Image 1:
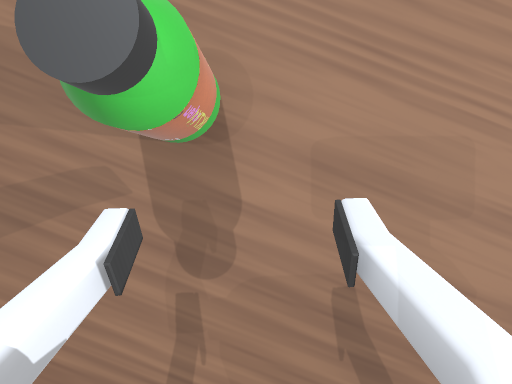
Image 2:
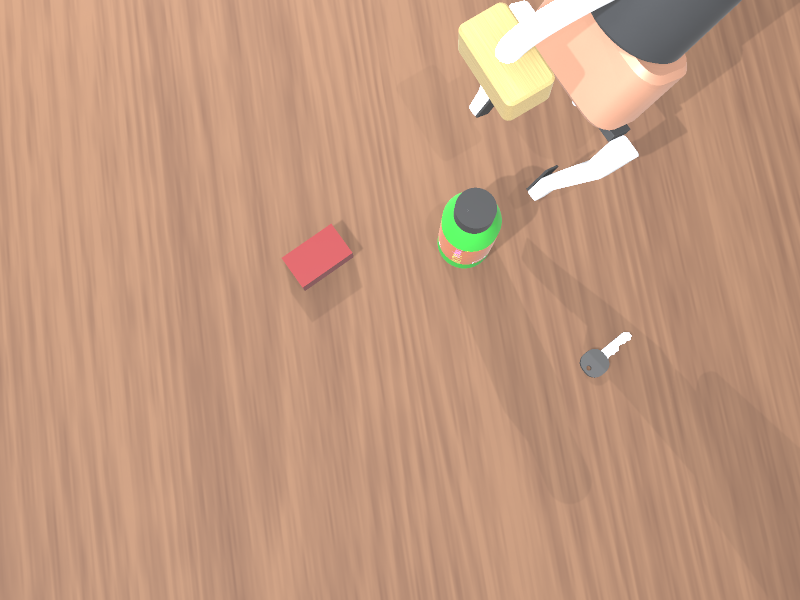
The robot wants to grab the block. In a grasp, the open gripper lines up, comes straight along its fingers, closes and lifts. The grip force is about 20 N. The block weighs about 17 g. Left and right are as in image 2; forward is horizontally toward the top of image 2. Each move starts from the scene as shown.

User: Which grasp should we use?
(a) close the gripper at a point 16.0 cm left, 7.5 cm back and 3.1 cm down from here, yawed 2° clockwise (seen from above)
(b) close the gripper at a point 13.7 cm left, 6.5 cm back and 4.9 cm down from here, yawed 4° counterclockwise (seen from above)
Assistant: (b)

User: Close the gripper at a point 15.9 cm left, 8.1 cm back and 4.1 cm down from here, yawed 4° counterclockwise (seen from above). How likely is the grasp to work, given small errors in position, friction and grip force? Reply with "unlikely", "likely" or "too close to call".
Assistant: unlikely

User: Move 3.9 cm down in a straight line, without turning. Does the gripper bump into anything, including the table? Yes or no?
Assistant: No

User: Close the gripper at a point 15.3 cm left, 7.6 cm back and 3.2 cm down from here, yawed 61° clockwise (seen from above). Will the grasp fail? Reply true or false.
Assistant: true

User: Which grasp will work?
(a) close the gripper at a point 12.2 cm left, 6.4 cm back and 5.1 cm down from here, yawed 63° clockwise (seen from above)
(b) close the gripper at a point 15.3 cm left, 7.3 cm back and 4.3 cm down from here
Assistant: (b)

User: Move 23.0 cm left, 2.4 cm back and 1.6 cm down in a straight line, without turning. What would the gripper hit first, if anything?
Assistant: The bottle
